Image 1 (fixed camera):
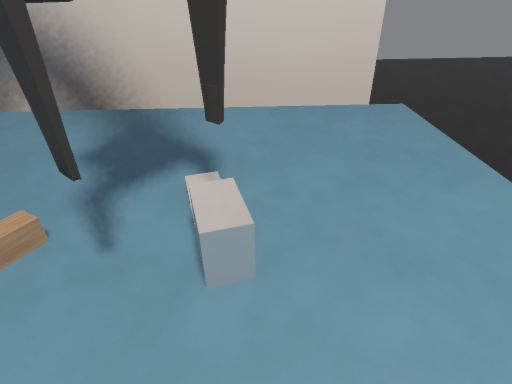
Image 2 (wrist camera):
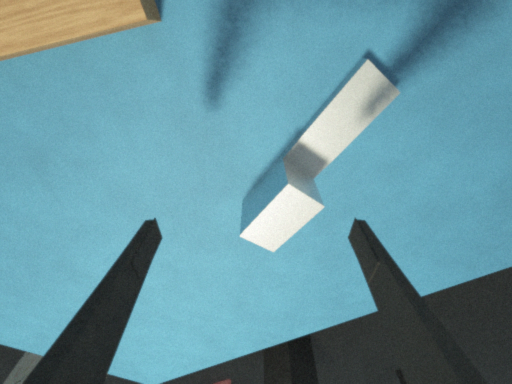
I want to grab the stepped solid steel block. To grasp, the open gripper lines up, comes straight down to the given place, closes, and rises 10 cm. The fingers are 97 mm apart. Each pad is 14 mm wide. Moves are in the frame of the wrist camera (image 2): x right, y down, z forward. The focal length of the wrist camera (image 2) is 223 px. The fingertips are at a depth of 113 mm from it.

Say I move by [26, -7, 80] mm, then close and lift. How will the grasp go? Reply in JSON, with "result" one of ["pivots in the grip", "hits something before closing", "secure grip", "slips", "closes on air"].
{"result": "pivots in the grip"}

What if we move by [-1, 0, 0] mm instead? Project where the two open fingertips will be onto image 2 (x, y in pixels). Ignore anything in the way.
[157, 228] and [348, 228]

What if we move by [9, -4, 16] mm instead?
[186, 217] and [354, 217]

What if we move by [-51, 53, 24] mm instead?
[94, 308] and [252, 308]

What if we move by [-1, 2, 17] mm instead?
[170, 226] and [337, 226]

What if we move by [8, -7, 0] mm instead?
[174, 213] and [366, 213]

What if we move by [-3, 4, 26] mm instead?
[173, 227] and [329, 227]

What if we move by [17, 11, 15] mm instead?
[201, 242] and [369, 242]
